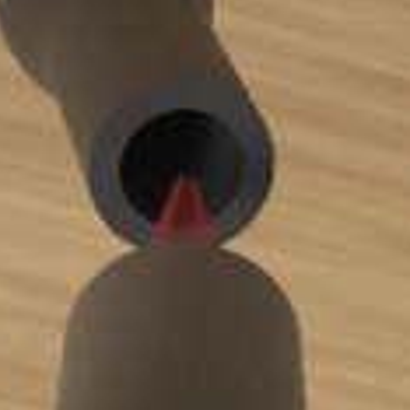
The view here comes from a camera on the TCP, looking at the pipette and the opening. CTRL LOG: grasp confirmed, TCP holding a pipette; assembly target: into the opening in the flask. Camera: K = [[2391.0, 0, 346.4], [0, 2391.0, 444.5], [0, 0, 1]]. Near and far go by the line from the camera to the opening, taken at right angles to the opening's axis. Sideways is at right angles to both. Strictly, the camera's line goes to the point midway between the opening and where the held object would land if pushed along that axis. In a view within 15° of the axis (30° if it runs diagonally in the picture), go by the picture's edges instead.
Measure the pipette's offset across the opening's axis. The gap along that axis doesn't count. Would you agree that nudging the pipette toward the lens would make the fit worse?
No

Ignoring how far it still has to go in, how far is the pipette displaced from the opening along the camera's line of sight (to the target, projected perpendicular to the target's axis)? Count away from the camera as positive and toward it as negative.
+0.6 mm

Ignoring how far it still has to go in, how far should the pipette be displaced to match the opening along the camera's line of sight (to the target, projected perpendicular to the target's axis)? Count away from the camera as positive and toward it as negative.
-0.6 mm

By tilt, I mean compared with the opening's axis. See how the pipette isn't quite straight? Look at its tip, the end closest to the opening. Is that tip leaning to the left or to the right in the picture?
Right
